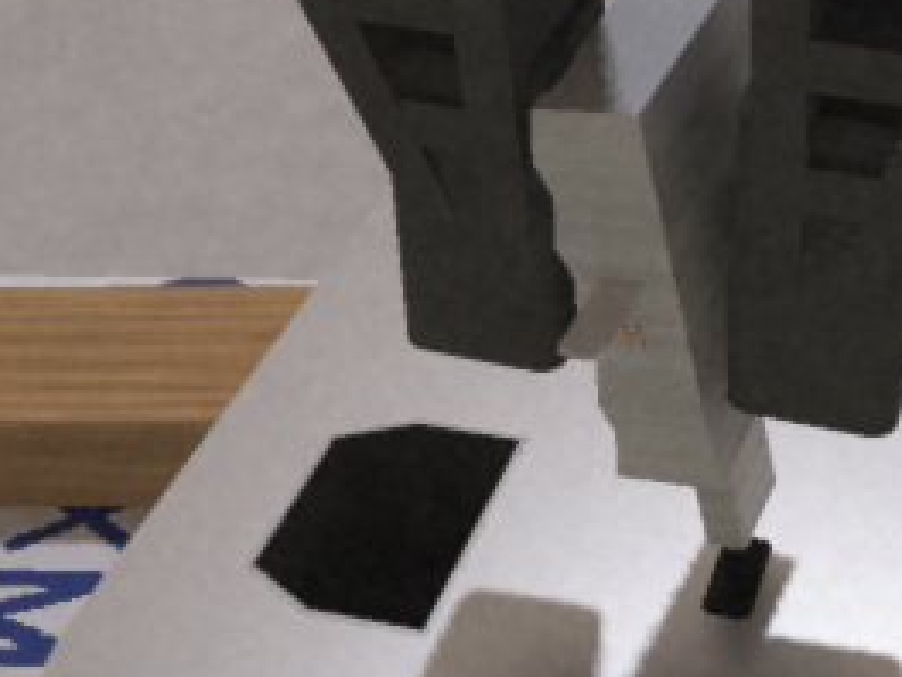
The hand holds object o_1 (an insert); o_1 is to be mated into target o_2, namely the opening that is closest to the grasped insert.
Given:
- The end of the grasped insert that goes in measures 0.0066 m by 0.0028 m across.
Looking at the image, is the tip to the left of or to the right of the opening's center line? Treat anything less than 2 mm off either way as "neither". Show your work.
Tip at [742, 511], opening at [737, 575]
Gap along the axis ≈ 4.2 mm
Pushed straight in, it lands at [743, 558]
Its miss has a component of 7.0 px right
Scale that way ≈ 15.39 px/mm
Offset = 7.0 / 15.39 = 0.5 mm
Answer: neither
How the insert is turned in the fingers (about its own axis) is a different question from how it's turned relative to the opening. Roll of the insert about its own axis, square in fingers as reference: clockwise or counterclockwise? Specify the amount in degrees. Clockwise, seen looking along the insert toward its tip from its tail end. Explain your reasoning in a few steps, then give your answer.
Across its tip, its midline runs from [721, 508] to [762, 514]
Square in the fingers, that would run from [721, 510] to [763, 513]
So it's rolled about 5° clockwise
Answer: Clockwise, 5°
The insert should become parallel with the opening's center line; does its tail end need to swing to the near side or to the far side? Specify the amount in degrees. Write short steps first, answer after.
If it were straight, the insert would be seen about 45° from end-on
It's seen about 46° from end-on
Its tail end leans 46 - 45 = 1° to the far side, so its tip points to the near side
Answer: Near side, 1°
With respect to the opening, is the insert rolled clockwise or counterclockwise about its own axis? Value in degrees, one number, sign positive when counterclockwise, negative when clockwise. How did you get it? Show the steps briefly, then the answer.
Across its tip, its midline runs from [721, 508] to [762, 514]
Matched to the opening, that would run from [721, 510] to [763, 513]
So it's rolled about 5° clockwise
Answer: -5
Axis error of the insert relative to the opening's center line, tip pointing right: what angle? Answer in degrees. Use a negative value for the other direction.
7
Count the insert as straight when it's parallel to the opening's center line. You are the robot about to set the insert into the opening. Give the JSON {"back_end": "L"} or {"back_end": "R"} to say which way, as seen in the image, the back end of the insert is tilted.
{"back_end": "L"}
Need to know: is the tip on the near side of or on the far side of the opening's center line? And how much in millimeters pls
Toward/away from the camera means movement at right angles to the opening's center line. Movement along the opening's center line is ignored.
Far side, 1.5 mm
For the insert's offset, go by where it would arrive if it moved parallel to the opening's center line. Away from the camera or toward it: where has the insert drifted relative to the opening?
Away from it
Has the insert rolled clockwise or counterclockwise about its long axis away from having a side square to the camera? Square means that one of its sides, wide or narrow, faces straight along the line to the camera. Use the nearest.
Clockwise
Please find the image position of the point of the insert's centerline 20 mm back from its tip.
[689, 263]
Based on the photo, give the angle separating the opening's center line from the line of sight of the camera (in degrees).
43°
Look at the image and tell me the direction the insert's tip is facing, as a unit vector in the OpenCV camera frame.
[0.16, 0.82, 0.56]
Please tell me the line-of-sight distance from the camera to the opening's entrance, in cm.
11.2 cm
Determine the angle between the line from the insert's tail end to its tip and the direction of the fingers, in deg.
11°
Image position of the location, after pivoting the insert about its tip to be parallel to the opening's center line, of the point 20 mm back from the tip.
[734, 261]
